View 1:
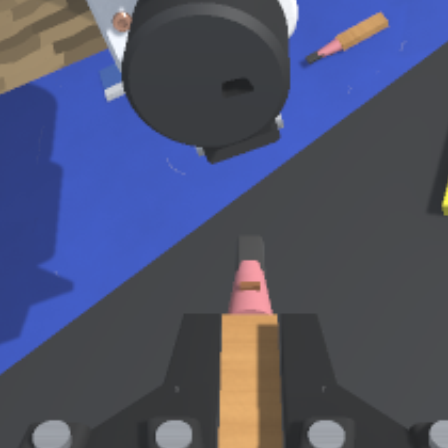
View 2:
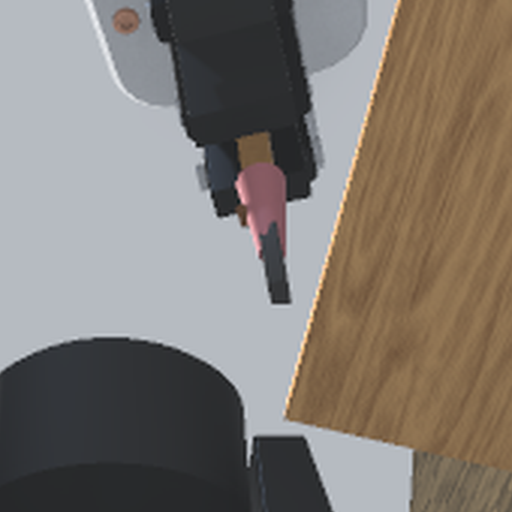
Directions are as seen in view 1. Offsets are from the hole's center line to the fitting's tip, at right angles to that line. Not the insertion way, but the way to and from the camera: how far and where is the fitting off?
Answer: 19.0 mm too far from the camera
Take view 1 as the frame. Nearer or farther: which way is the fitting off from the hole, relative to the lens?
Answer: Farther
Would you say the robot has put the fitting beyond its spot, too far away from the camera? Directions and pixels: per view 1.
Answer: Yes
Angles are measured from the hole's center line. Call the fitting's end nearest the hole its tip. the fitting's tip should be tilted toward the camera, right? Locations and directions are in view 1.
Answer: yes
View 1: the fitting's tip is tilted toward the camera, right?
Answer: no
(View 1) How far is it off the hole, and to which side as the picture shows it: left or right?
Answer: 2.9 mm to the right
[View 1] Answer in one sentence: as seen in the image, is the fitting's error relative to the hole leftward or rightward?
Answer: Its error is rightward.
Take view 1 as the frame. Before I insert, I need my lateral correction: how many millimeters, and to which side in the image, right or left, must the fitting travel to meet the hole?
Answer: 2.9 mm, left
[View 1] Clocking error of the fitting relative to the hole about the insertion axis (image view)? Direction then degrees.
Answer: CW 16 deg
